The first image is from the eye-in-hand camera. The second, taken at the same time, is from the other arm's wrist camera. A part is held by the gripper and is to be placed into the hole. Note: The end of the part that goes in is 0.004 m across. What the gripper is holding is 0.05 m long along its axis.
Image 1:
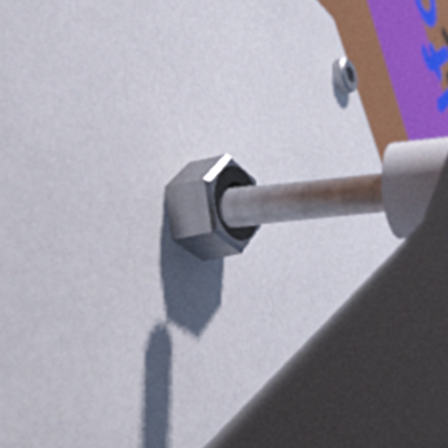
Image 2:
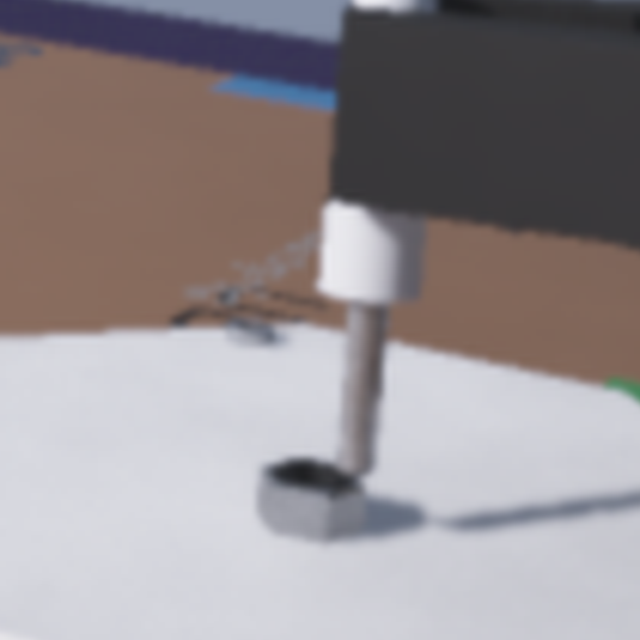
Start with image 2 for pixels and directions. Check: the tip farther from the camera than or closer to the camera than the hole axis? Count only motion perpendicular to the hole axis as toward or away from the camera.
Closer
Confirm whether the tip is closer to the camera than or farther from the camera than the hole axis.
Closer
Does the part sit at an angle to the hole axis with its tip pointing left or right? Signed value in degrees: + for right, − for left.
0
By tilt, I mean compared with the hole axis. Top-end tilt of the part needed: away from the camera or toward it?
The top end needs tilting 7° toward the camera.
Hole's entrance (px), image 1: (237, 202)
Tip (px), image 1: (226, 208)
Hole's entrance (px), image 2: (312, 474)
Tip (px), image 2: (355, 473)
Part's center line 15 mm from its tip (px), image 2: (368, 322)
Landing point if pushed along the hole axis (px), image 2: (354, 489)
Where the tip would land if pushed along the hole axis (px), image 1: (211, 211)
